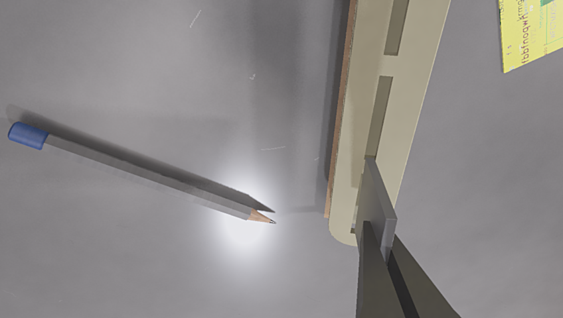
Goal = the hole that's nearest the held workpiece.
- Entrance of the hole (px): (360, 206)
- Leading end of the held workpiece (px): (363, 196)
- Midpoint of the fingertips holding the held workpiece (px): (372, 228)
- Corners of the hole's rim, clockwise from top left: (361, 173), (372, 174), (360, 234), (350, 233)
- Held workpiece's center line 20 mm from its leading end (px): (370, 219)
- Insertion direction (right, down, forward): [0.17, -0.57, 0.81]
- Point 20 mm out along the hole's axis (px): (360, 232)
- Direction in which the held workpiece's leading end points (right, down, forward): [0.06, -0.45, 0.89]
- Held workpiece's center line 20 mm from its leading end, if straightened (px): (364, 224)
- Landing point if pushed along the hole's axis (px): (363, 181)
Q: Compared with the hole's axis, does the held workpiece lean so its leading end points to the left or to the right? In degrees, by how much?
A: Left, 7 degrees
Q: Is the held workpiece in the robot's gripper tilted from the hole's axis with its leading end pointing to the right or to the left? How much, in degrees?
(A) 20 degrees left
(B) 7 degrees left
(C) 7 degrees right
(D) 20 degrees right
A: B
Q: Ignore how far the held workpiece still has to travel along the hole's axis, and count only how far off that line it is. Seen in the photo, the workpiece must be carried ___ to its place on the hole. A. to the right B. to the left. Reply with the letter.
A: B
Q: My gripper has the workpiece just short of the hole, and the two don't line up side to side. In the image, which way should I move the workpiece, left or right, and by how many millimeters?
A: Left, 1.7 mm
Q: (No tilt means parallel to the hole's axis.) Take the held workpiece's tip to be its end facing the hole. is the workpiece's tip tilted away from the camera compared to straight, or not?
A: yes
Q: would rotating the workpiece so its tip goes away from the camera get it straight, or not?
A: no
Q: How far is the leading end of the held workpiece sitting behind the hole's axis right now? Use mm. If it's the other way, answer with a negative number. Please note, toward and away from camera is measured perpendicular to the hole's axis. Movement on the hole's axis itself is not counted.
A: -17.2
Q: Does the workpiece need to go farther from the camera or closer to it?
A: Farther from the camera, by 17.2 mm.
